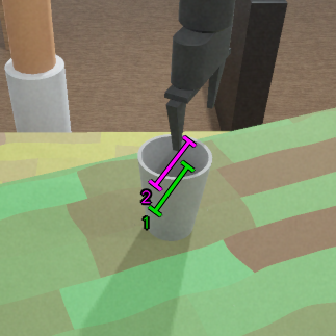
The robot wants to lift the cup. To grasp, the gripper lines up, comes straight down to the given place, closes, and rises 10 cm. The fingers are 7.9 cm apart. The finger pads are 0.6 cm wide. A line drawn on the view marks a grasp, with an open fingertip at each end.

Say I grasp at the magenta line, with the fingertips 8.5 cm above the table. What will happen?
It's held firmly, and lifts cleanly.
